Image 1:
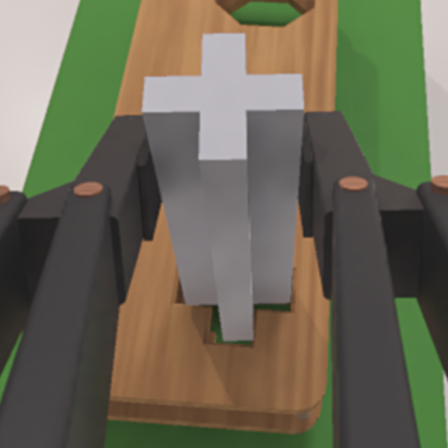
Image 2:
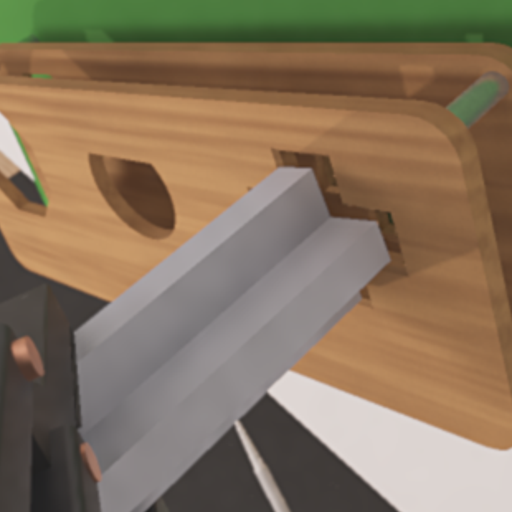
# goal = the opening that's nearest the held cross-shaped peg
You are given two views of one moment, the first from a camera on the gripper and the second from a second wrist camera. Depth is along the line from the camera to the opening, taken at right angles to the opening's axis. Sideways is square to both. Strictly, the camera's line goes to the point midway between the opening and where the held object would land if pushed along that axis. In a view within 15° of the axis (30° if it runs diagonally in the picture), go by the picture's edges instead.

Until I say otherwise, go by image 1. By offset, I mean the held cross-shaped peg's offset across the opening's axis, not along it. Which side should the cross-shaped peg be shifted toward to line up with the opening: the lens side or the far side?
the far side

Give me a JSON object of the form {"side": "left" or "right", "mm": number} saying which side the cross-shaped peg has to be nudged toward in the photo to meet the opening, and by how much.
{"side": "left", "mm": 0.9}

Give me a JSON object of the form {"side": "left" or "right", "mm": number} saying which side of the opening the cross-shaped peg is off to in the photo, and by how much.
{"side": "right", "mm": 0.9}

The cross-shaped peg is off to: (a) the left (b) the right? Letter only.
b

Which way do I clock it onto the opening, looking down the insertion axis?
Clockwise
